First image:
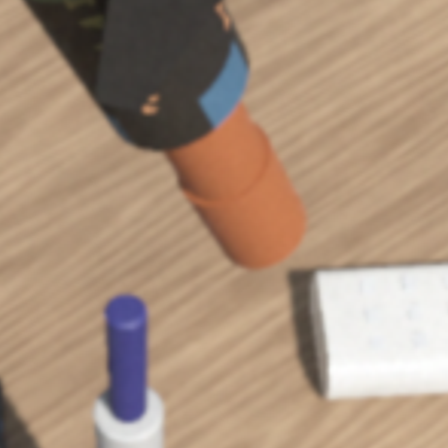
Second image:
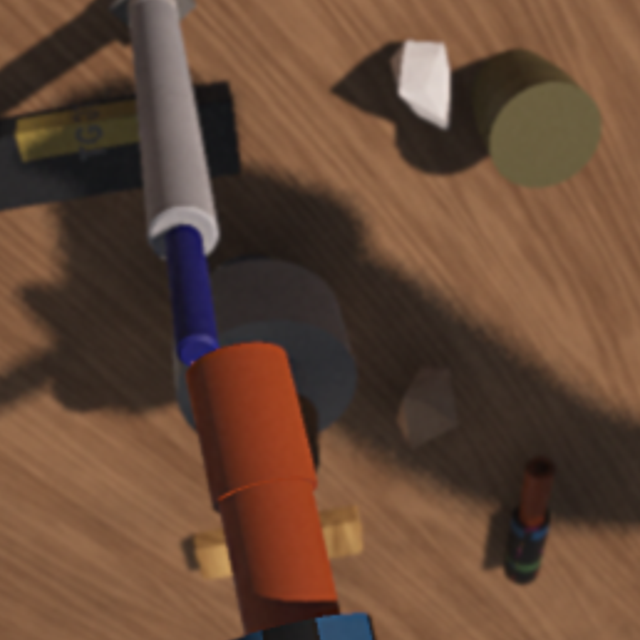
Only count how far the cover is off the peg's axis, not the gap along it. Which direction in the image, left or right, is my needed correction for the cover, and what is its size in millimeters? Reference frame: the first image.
Left, 20.0 mm
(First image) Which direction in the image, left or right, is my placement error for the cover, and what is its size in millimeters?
Right, 20.0 mm
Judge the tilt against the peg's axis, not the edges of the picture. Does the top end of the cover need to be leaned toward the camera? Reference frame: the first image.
No
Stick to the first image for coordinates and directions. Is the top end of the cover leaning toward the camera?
Yes
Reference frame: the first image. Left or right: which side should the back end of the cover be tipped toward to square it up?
Right
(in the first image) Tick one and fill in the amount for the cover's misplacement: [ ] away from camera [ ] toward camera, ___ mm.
Toward camera, 2.3 mm
